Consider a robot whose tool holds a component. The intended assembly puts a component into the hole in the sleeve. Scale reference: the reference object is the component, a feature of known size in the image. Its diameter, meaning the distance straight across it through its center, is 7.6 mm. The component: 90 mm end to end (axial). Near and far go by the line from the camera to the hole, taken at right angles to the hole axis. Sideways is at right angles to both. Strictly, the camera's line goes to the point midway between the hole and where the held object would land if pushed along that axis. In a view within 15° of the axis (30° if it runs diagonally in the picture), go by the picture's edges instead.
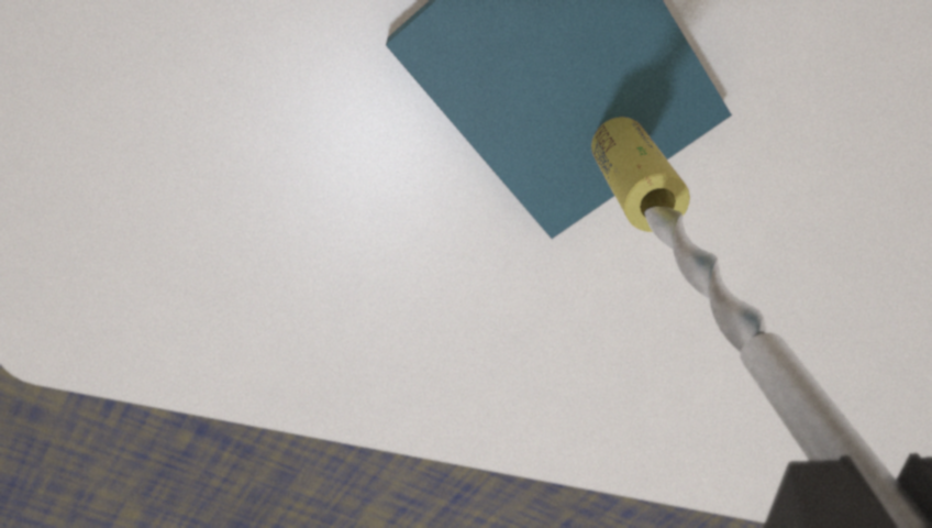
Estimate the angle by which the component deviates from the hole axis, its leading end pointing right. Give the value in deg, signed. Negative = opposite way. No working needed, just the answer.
-2
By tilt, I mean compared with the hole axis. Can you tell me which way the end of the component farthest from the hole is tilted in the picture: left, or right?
Right
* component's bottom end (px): [660, 213]
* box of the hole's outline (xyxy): [639, 187, 675, 220]
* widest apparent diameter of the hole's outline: 37 px
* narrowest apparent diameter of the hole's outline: 30 px
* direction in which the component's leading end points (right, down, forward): [-0.09, -0.52, 0.85]
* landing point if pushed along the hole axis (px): [656, 206]
